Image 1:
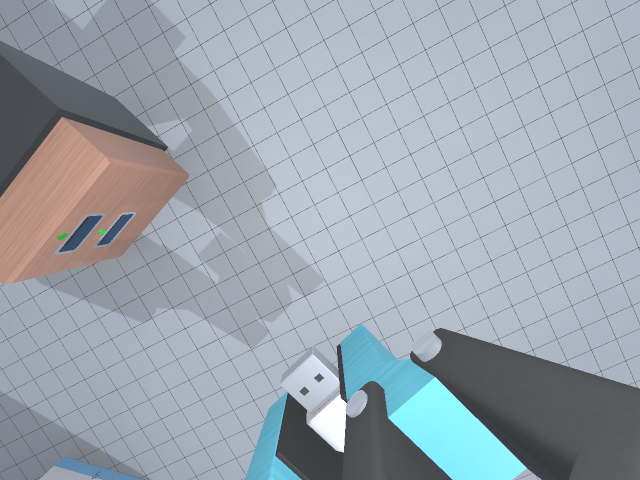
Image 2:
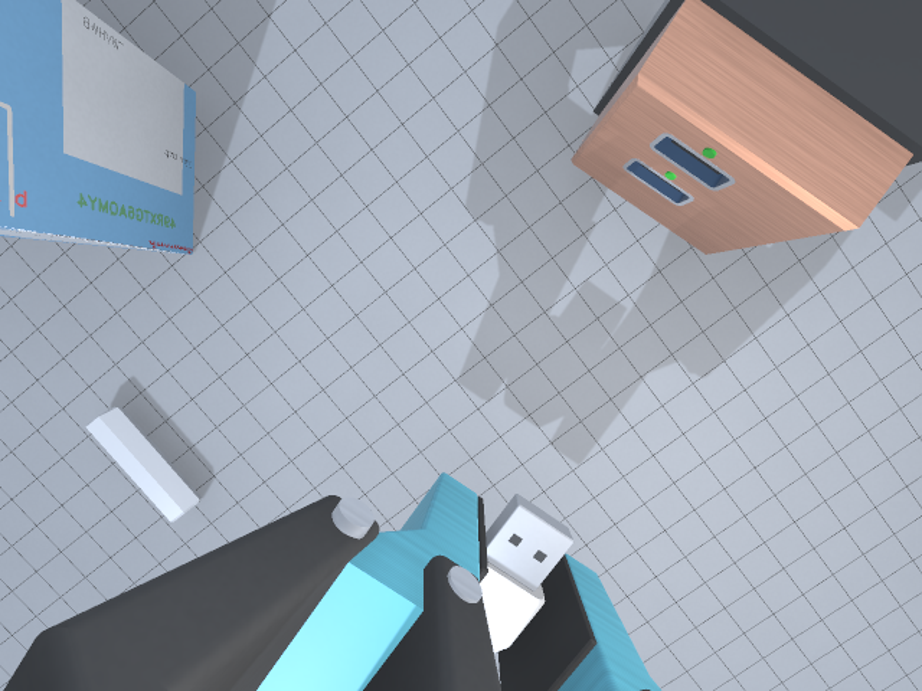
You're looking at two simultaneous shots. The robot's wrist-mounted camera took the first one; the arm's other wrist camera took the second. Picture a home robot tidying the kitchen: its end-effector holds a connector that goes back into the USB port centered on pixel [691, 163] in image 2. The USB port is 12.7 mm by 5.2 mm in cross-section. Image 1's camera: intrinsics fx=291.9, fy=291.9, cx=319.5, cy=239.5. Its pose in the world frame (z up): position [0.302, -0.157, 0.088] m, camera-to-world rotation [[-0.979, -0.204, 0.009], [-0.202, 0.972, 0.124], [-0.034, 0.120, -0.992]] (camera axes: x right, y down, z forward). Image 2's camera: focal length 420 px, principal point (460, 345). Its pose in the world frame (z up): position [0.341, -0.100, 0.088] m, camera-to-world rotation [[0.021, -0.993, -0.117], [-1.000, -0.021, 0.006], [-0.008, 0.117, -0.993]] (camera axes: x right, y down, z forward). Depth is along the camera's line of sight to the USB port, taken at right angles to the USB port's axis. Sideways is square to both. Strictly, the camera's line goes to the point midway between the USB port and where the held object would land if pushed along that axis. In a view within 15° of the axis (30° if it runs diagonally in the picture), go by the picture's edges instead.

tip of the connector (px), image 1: (296, 364)
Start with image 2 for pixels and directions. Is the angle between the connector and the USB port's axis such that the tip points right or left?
right
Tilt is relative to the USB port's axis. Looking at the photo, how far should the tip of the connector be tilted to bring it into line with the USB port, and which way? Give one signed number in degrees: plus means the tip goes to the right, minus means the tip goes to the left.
-2°
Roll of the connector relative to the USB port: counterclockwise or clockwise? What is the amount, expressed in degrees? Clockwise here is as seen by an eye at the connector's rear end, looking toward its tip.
0°
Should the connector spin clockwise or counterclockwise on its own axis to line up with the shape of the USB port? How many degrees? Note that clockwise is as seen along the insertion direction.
0°
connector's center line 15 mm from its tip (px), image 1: (337, 402)
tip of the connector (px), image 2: (544, 516)
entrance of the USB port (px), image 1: (81, 233)
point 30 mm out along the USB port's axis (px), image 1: (169, 311)
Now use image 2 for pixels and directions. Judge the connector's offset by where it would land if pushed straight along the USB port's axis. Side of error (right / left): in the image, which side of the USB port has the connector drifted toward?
Right
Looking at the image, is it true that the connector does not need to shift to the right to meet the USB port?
Yes
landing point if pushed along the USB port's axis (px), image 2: (764, 206)
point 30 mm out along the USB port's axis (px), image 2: (587, 315)
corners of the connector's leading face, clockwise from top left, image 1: (281, 374), (313, 345), (312, 353), (279, 384)
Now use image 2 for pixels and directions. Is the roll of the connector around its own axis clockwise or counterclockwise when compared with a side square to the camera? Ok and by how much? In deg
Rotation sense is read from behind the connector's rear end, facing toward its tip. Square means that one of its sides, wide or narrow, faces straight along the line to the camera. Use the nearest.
clockwise, 26°
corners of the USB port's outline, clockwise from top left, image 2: (652, 146), (667, 135), (731, 180), (712, 188)
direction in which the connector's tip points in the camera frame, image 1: [-0.70, -0.70, -0.08]
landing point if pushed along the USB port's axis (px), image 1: (107, 194)
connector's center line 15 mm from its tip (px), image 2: (496, 579)
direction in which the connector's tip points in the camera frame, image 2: [0.57, -0.81, -0.12]
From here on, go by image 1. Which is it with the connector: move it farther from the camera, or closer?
Move it farther from the camera, 8.5 mm.
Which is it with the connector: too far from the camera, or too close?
Too close to the camera, 8.5 mm.
